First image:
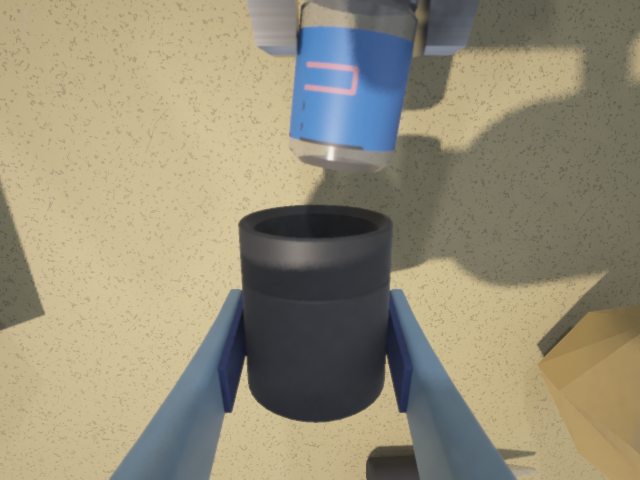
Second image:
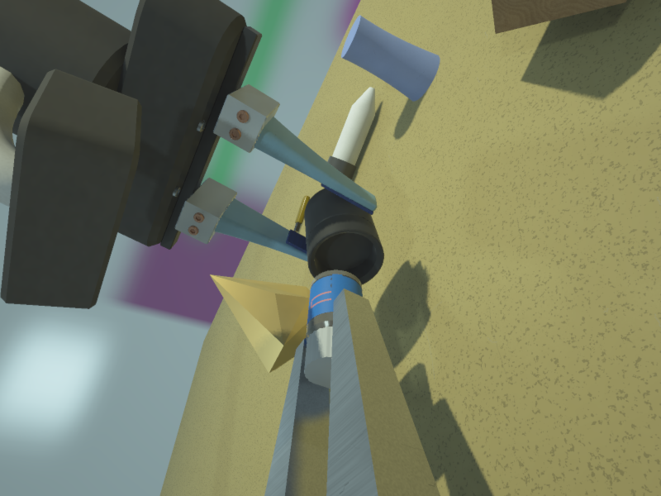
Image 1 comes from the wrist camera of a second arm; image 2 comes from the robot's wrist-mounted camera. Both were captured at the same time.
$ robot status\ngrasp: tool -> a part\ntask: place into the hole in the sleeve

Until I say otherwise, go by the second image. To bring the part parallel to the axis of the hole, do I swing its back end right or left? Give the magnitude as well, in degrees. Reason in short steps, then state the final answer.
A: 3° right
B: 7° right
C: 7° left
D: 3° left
Leading end at (336, 285)
10 mm back along its center line: (336, 303)
If it were straight, that would be at (339, 301)
The difference has a component of 3.3 px left
At about 2.46 px/mm, that's 3.3 / 2.46 = 1.3 mm
Its back end leans asin(1.3 / 10) = 7° that way, so its leading end points right
Answer: B
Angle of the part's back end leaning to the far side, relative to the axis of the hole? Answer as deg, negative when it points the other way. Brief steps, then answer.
Leading end at (336, 285)
10 mm back along its center line: (336, 303)
If it were straight, that would be at (339, 301)
The difference has a component of 0.8 px to the far side
At about 1.75 px/mm, that's 0.8 / 1.75 = 0.5 mm
Its back end leans asin(0.5 / 10) = 3° that way, so its leading end points to the near side
Answer: 3
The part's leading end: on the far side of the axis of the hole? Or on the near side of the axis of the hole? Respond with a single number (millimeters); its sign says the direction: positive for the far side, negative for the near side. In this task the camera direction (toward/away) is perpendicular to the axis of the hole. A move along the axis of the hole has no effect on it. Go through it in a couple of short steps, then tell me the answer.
The second image: leading end at (336, 285), hole at (346, 261)
The first image: leading end at (338, 163), hole at (315, 218)
Let g be the gap along the axis, d the offset away from the second image's camera, and s the offset to the right in the second image
s ≈ -6.1 mm
In the second image it looks 9.0 mm out along the axis: 0.64 g + 0.77 d + 0.02 s = 9.0
In the first image it looks 11.7 mm out along the axis: 0.97 g + 0.14 d + 0.18 s = 11.7
Solving: g = 13.0 mm, d = 1.0 mm
Answer: 1.0
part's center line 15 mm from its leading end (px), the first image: (349, 86)
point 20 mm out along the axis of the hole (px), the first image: (315, 127)
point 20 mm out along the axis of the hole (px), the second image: (352, 291)
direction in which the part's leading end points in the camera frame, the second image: [0.03, -0.65, 0.76]
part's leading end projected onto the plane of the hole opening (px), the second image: (333, 265)
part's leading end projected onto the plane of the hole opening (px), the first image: (338, 222)
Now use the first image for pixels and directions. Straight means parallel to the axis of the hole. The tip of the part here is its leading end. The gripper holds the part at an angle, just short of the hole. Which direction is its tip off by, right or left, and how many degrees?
Left, 7 degrees
